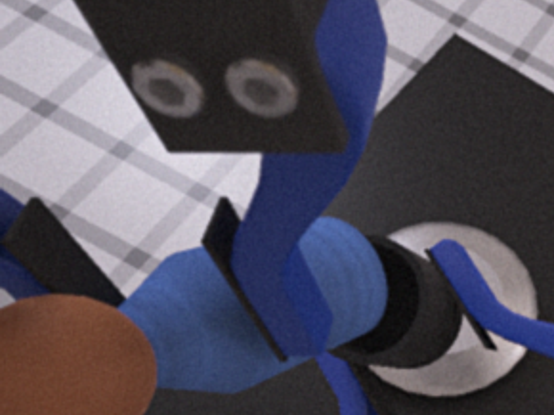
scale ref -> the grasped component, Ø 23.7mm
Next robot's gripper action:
Tilt the grasped component's back end 29° toward the top of the picture and 9° toward the viewer, pivoting on its leading end. Move the grasped component 2.3 mm toward the bottom of the picture and 0.9 mm toward the viewer. Then slide it straight in.
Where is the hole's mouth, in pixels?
[364, 298]
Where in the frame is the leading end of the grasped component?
[338, 277]
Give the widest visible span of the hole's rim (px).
114 px
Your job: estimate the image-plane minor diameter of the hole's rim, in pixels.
107 px
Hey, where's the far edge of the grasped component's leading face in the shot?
[293, 257]
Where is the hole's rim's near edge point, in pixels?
[415, 316]
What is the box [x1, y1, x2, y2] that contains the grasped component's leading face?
[293, 219, 385, 331]
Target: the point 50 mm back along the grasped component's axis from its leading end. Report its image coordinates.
[70, 372]
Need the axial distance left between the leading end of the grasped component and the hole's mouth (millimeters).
11.5 mm
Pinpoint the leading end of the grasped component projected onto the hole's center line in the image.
[338, 289]
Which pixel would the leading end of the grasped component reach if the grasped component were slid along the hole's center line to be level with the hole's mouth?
[364, 287]
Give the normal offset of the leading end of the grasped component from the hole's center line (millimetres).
2.5 mm
